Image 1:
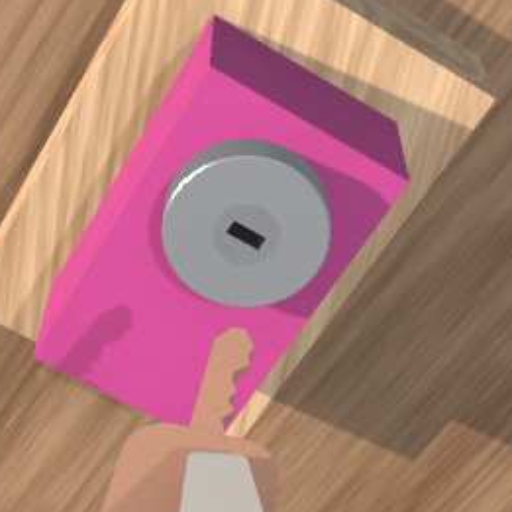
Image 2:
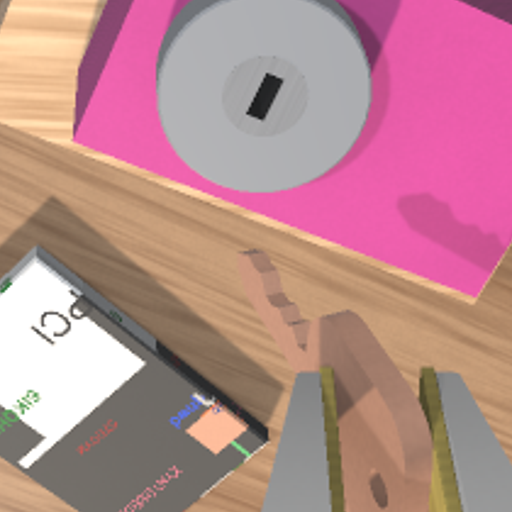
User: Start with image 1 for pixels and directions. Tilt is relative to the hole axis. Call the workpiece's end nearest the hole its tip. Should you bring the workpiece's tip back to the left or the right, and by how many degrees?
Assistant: The left, 11°

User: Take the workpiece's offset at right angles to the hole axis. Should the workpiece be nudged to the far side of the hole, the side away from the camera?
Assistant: Yes

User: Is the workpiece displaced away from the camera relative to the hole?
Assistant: No

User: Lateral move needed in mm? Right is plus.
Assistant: 0.9 mm

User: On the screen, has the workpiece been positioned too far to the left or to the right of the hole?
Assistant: It has been positioned too far to the left.

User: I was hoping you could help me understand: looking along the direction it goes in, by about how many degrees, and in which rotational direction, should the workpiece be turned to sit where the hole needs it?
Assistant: 25° clockwise

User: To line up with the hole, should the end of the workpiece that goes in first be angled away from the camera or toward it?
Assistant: away
